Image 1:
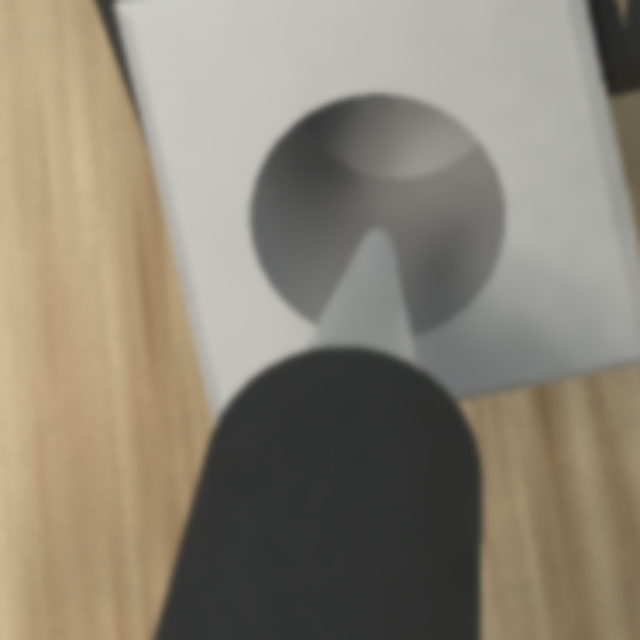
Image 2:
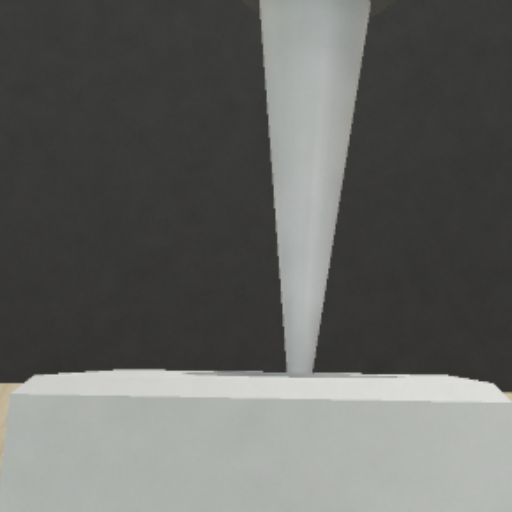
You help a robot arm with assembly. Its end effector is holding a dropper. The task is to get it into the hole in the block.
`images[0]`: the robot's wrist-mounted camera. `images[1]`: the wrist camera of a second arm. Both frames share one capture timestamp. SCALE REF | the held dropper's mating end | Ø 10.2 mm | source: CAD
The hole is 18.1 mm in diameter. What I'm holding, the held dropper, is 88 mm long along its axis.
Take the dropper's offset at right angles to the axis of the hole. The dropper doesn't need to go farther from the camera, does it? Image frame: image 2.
No, it doesn't.

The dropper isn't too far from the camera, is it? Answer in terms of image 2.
Yes, it is.
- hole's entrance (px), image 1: (378, 218)
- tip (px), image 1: (377, 243)
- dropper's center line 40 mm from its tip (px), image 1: (333, 547)
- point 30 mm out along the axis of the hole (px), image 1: (351, 421)
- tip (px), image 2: (299, 372)
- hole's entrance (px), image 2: (293, 375)
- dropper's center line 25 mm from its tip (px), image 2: (312, 77)
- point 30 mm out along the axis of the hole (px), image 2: (307, 19)
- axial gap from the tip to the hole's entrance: 0.2 mm
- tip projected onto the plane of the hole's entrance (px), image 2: (299, 375)
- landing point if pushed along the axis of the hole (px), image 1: (377, 242)
